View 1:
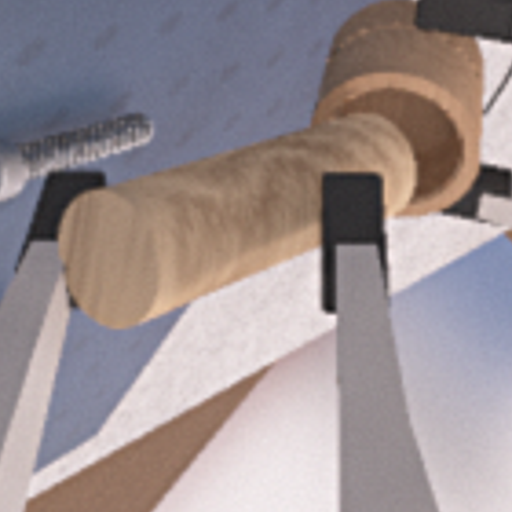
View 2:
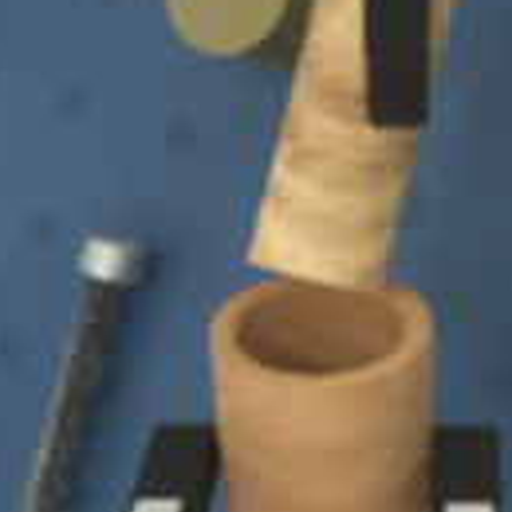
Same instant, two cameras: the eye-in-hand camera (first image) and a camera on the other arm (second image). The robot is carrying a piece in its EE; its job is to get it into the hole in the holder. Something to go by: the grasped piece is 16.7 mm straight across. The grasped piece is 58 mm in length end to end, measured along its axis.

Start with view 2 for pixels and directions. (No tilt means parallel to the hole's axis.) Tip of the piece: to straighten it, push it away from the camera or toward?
Away

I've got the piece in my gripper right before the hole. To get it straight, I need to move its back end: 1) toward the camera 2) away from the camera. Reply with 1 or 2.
1

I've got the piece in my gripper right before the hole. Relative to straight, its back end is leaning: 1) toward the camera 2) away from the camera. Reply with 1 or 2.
2

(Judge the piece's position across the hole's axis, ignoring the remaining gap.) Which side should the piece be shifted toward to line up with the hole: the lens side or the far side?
the lens side

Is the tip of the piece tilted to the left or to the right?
The tip is tilted to the left.

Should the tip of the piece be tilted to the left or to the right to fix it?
The tip should be tilted to the right.

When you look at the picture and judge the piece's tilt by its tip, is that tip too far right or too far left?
The tip is too far left.
